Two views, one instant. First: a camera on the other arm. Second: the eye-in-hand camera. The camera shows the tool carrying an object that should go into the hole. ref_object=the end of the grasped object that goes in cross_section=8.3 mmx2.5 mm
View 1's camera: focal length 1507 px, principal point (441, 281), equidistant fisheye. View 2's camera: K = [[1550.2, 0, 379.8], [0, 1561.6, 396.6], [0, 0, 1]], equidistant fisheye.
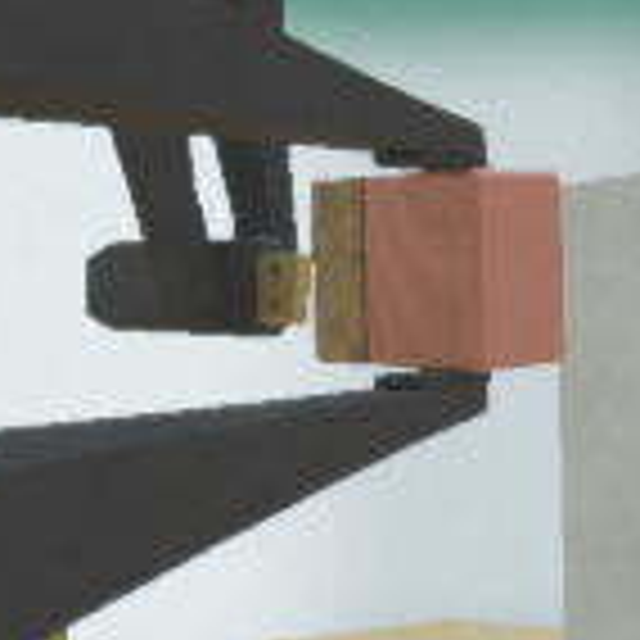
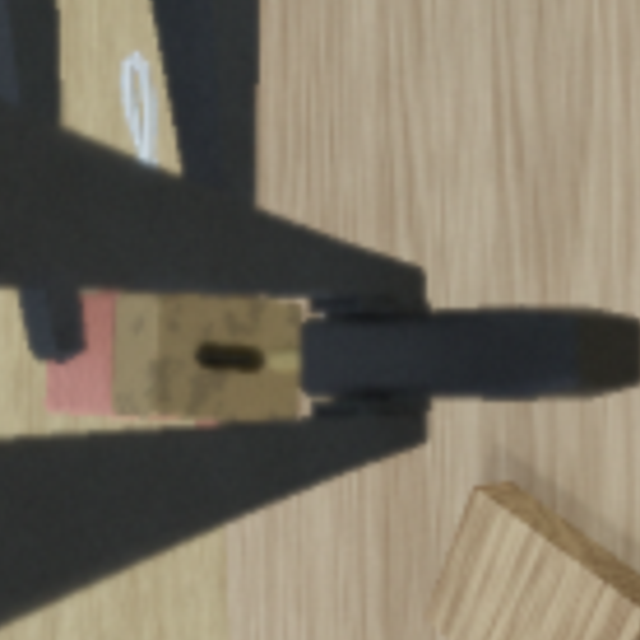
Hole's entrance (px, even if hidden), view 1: (356, 269)
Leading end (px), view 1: (302, 288)
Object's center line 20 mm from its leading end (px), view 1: (198, 287)
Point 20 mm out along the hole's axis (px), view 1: (243, 269)
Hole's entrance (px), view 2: (230, 357)
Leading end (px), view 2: (299, 358)
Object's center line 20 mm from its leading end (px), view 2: (431, 355)
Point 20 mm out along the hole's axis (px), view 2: (350, 354)
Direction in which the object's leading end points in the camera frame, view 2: [-0.64, -0.01, 0.77]
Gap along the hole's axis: 9 mm
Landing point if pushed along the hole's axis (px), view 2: (246, 359)
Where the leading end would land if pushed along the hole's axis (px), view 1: (357, 289)
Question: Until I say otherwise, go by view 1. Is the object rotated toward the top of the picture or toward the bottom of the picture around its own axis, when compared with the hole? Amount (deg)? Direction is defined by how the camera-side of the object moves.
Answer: Up, 4 degrees
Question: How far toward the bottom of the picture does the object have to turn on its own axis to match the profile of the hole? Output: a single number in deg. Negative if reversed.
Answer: +4
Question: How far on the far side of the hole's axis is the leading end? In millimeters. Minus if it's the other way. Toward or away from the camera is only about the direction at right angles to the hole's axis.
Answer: 0
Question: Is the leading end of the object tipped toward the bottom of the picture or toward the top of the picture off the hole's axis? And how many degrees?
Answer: 0 degrees
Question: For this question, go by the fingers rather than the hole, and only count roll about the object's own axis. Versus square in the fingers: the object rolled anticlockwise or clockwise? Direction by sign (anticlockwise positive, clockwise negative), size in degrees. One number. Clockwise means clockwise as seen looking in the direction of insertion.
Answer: -1
